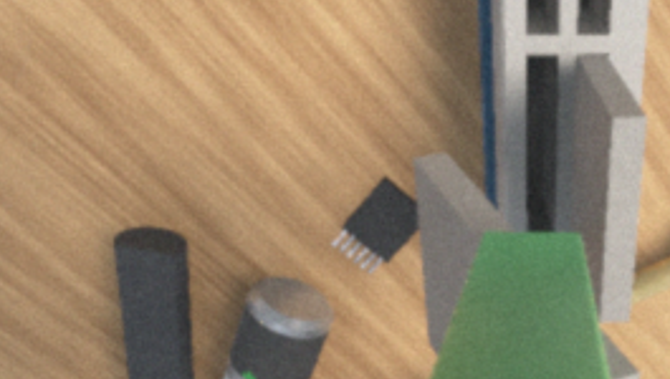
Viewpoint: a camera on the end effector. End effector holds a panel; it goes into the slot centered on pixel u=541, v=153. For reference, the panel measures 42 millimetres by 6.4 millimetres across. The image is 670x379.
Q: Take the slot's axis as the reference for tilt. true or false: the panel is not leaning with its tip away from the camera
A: true
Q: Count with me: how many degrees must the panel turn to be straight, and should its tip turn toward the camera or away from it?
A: 8 degrees, away from the camera.
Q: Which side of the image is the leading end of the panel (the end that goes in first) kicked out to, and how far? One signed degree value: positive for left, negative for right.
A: 19°
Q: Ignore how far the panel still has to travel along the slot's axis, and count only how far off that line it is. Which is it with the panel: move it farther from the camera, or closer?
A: Move it closer to the camera, 5 mm.
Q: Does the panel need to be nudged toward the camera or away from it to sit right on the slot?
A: Toward it
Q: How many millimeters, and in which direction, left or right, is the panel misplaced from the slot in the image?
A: 26 mm, left
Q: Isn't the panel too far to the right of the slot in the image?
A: No
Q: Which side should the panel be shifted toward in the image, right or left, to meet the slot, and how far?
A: Right, 26 mm
